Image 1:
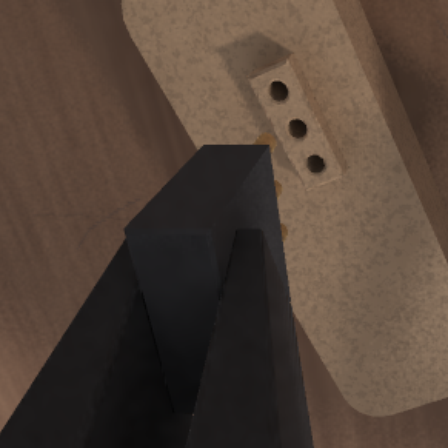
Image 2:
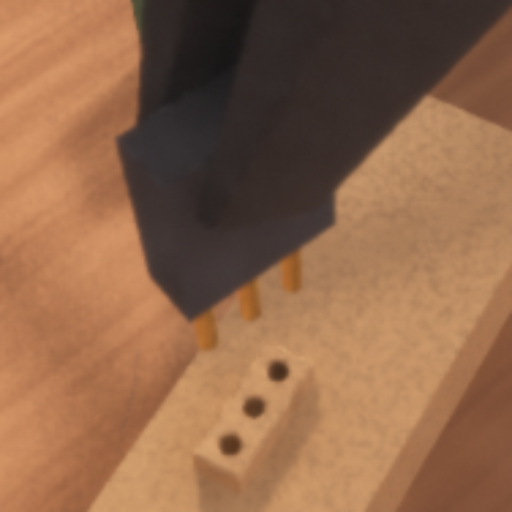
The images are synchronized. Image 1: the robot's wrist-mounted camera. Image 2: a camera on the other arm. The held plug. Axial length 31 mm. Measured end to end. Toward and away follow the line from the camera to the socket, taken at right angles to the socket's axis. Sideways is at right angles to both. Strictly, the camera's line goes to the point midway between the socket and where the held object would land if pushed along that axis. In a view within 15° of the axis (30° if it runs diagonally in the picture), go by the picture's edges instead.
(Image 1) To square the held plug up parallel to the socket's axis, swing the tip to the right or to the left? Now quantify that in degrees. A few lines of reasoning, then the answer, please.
Tip at (273, 188)
30 mm back along its center line: (192, 325)
If it were straight, that would be at (192, 325)
The difference has a component of 0.0 px to the left
At about 13.77 px/mm, that's 0.0 / 13.77 = 0.0 mm
Its rear end leans asin(0.0 / 30) = 0° that way
Answer: 0 degrees
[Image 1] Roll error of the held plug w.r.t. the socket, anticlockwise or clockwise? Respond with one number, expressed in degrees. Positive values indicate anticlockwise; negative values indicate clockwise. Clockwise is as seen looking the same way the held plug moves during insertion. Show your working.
Across its tip, its midline runs from (265, 188) to (281, 188)
Matched to the socket, that would run from (266, 191) to (280, 185)
So it's rolled about 22° clockwise
Answer: -22
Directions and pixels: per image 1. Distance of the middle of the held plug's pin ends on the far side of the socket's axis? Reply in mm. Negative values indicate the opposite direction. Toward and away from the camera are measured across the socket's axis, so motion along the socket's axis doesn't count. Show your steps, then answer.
Image 1: tip at (273, 188), socket at (296, 129)
Image 2: tip at (251, 312), socket at (254, 407)
Let g be the gap along the axis, d the offset away from image 1's camera, and s the offset to the right in image 1
s ≈ 1.2 mm
In image 1 it looks 6.8 mm out along the axis: 0.33 g + 0.94 d - 0.02 s = 6.8
In image 2 it looks 9.1 mm out along the axis: 0.44 g - 0.09 d + 0.89 s = 9.1
Solving: g = 18.4 mm, d = 0.8 mm
Answer: 0.8
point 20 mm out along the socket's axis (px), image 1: (263, 181)
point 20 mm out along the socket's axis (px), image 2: (242, 315)
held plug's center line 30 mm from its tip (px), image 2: (227, 113)
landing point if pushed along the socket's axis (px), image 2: (260, 396)
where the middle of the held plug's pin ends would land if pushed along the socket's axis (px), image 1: (302, 139)
